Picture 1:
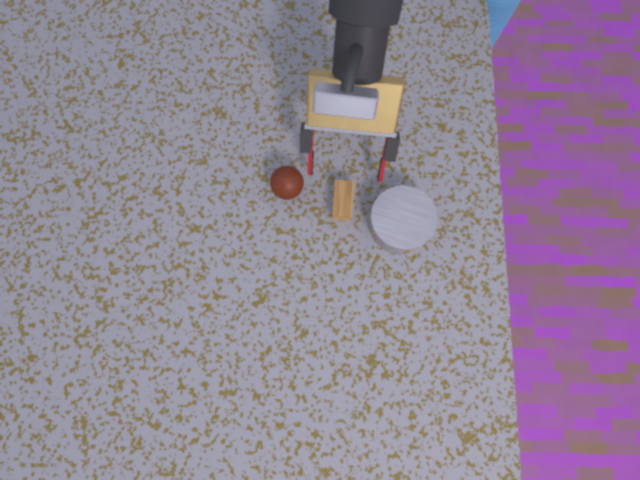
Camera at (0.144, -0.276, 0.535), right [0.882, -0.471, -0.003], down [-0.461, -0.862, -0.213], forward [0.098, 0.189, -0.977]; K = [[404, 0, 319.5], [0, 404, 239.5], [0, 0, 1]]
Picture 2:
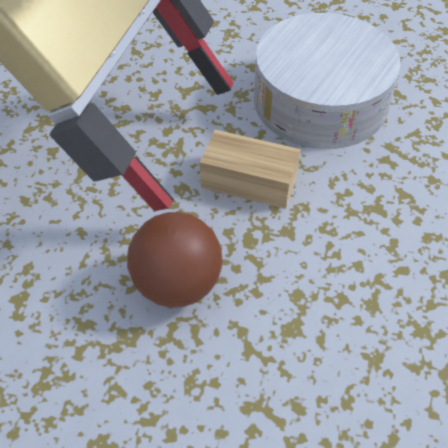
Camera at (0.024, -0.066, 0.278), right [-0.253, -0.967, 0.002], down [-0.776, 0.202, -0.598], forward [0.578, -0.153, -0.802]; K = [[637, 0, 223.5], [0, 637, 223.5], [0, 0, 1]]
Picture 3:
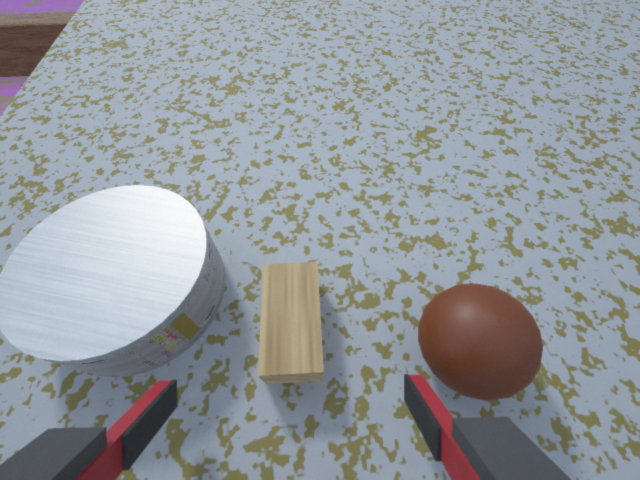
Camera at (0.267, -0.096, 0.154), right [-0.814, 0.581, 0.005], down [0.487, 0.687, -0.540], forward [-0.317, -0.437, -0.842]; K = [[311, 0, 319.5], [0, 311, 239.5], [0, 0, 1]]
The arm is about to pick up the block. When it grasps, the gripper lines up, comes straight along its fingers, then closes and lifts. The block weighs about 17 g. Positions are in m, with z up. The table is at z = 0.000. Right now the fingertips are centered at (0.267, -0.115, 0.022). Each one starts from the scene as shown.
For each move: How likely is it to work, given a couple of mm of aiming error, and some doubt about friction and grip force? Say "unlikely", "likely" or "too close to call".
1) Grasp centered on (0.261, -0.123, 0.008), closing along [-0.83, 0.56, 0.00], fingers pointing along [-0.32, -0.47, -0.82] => likely
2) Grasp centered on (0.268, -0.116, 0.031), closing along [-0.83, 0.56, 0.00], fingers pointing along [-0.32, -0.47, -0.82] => unlikely
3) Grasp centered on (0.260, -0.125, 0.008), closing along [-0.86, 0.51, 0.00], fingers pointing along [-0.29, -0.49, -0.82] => likely
